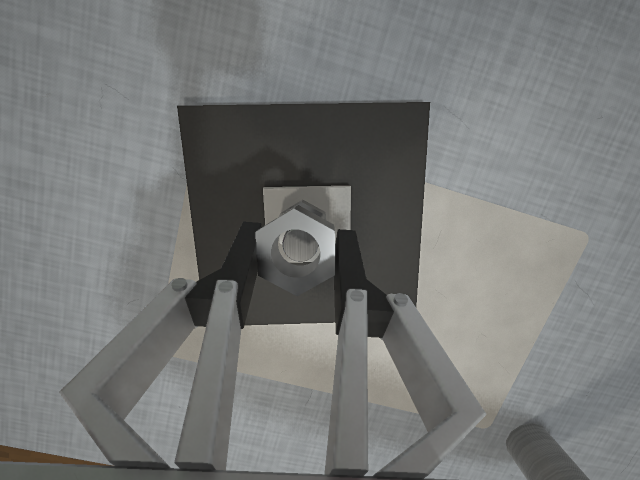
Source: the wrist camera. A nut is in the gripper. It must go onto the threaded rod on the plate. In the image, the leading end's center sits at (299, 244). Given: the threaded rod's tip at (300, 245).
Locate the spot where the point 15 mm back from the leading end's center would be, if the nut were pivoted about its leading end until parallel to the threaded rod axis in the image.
(298, 253)
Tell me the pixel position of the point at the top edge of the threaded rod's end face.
(300, 228)
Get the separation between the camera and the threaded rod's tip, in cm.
15.6 cm
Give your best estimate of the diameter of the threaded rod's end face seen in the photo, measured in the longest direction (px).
34 px
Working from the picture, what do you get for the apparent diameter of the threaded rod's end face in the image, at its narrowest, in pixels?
32 px
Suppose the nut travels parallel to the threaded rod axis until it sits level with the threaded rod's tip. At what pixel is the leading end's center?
(301, 234)
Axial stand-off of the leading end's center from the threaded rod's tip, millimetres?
20.1 mm
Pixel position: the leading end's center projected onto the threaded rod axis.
(298, 256)
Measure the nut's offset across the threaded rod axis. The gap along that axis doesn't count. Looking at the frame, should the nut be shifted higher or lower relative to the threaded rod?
Lower
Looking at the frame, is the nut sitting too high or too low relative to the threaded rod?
Too high
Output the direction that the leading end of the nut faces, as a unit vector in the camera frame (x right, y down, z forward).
[0.03, -0.21, 0.98]
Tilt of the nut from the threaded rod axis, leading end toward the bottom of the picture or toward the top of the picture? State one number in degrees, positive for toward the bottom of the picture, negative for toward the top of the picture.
2.1
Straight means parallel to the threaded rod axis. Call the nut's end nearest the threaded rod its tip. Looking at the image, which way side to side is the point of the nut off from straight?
Right
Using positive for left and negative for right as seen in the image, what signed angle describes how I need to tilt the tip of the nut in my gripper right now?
3.3°
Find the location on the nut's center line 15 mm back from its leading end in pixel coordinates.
(296, 252)
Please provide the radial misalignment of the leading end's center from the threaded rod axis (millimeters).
5.7 mm
